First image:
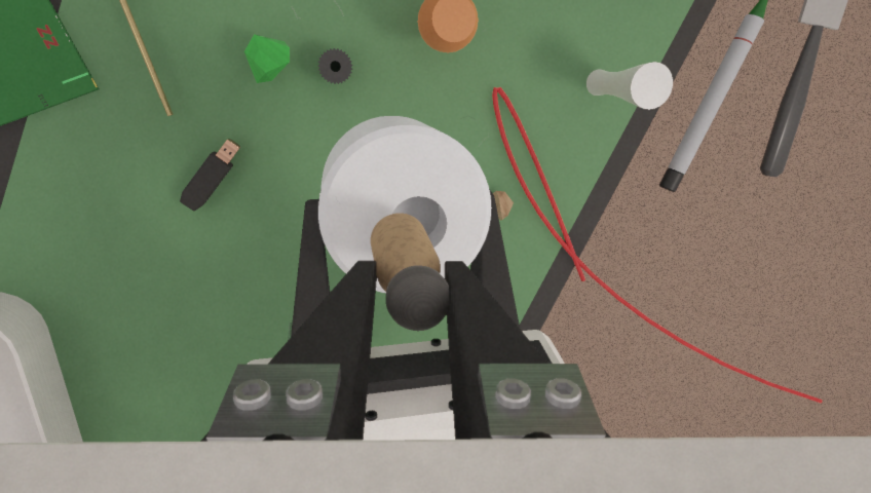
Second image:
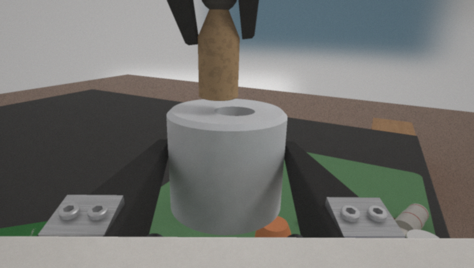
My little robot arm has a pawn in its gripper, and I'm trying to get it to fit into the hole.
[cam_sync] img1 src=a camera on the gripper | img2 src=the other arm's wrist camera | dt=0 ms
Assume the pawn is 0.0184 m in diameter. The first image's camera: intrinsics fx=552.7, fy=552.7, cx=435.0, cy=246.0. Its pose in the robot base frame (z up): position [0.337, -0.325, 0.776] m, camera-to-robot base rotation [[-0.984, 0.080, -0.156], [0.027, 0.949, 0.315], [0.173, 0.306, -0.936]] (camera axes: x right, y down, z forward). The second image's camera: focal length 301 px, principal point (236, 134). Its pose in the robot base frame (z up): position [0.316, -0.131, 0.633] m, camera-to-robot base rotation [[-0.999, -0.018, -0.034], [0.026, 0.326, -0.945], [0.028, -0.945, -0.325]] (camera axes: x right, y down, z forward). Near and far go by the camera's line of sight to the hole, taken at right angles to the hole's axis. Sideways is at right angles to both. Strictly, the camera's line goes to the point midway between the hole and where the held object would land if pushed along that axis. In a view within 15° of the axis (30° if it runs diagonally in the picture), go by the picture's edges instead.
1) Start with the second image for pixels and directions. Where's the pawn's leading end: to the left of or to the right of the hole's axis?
Left

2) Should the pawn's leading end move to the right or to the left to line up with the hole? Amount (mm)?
7.8 mm right
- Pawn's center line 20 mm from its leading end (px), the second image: (218, 52)

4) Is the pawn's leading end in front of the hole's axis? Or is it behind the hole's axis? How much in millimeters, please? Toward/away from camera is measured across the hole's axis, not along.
2.4 mm in front
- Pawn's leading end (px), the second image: (218, 96)
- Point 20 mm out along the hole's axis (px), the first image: (427, 241)
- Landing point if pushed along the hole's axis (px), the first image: (396, 233)

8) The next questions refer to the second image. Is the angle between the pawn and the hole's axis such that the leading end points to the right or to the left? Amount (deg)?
0 deg
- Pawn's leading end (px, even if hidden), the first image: (398, 239)
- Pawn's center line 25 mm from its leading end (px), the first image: (408, 268)
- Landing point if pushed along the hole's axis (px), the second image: (218, 111)
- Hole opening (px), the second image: (234, 110)
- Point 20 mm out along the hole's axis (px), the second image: (235, 69)

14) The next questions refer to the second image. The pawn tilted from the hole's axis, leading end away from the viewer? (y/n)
Yes

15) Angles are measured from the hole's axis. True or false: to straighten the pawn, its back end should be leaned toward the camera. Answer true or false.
false
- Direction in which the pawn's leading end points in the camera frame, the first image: [-0.17, -0.34, 0.92]
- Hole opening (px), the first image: (418, 225)
